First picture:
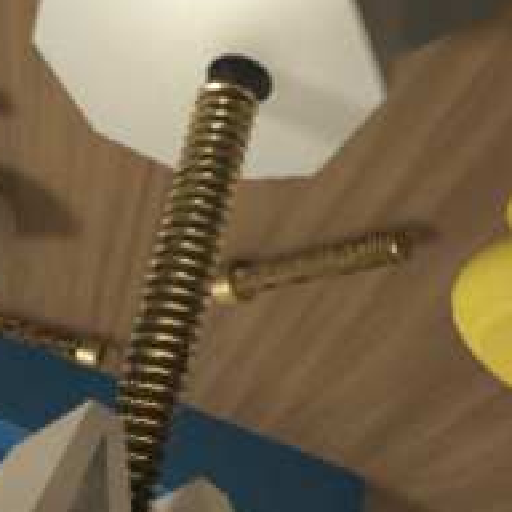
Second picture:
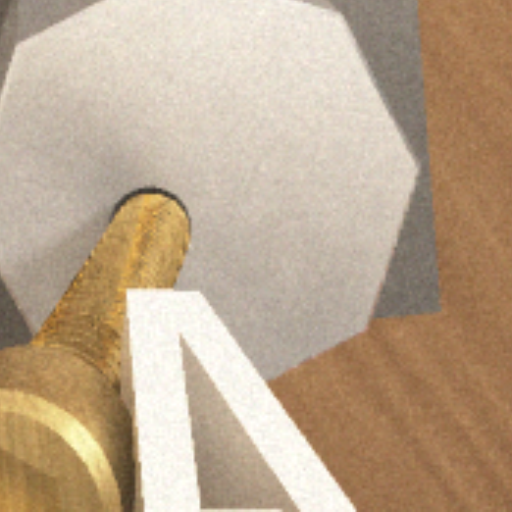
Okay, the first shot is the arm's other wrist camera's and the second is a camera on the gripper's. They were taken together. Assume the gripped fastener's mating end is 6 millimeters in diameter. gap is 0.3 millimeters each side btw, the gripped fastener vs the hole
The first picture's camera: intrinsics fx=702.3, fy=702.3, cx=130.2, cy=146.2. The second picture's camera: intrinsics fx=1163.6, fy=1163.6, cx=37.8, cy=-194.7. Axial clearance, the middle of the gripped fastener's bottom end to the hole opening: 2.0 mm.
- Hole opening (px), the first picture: (238, 81)
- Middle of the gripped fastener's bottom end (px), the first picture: (228, 96)
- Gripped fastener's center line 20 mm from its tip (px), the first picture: (174, 301)
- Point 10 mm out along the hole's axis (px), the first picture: (209, 157)
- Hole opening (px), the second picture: (149, 227)
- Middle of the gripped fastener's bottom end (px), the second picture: (152, 231)
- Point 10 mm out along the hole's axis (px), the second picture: (164, 288)
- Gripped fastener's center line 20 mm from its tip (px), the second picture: (108, 317)
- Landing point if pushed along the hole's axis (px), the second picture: (150, 220)
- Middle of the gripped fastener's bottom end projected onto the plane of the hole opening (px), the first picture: (234, 82)
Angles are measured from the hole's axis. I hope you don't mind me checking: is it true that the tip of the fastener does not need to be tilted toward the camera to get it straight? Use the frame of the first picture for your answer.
Yes
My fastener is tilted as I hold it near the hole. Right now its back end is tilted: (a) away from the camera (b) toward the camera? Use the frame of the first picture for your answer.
a
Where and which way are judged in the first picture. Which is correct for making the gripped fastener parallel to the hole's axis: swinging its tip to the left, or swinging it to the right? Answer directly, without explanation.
Right
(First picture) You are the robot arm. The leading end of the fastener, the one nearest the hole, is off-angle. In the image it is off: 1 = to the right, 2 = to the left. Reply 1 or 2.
2
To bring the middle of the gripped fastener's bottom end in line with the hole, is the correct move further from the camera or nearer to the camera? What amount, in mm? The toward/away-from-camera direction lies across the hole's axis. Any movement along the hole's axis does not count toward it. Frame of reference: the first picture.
0.4 mm nearer
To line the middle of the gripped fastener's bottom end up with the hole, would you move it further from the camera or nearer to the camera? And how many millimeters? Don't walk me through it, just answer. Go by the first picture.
0.4 mm nearer
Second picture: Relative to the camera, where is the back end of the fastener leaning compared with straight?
Toward the camera
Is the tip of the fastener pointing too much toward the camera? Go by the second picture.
No
